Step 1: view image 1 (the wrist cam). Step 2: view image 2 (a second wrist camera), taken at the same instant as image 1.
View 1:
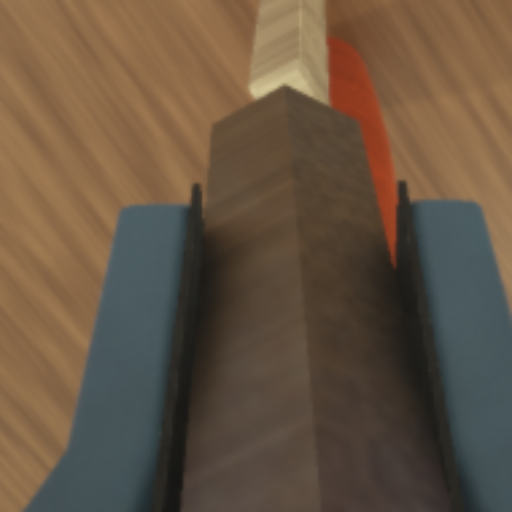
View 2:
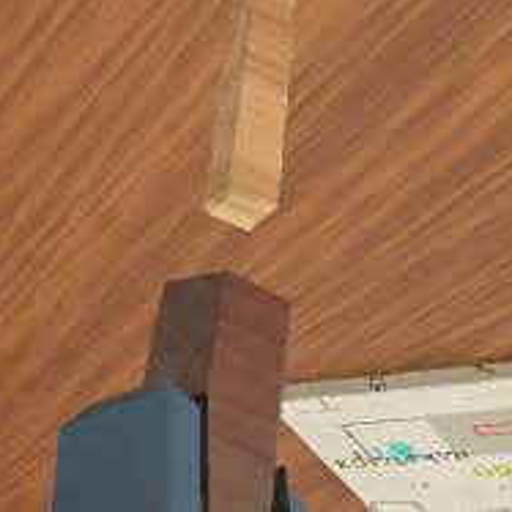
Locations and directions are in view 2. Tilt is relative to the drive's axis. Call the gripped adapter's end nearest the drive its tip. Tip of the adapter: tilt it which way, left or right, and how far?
2° to the left
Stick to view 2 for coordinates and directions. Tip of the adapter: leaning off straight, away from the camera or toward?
Away
